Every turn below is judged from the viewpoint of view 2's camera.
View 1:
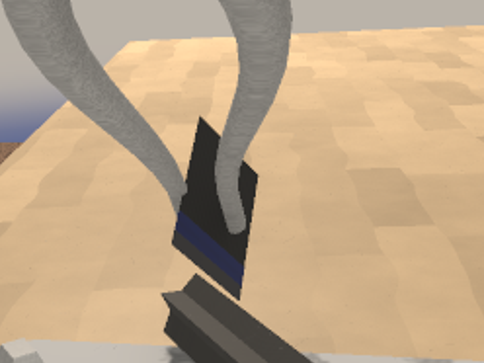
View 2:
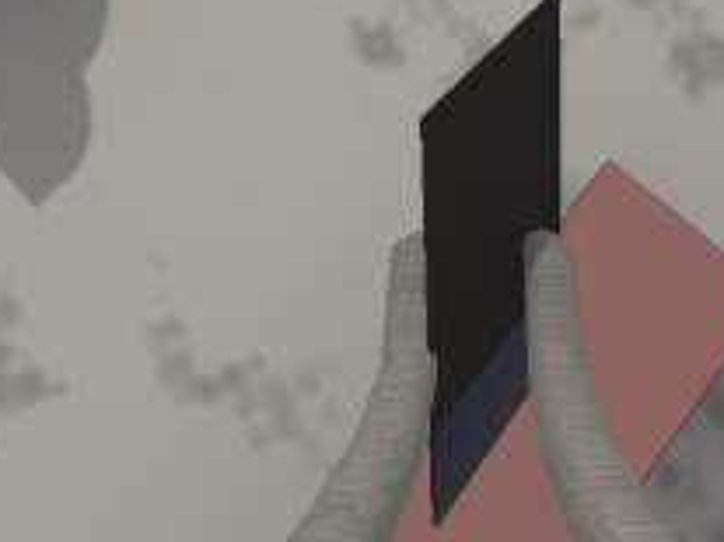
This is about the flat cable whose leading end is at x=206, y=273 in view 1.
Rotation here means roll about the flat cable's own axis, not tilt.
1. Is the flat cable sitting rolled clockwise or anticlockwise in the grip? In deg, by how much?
Clockwise, 27°
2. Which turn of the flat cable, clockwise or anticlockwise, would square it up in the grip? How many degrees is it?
Anticlockwise, 27°
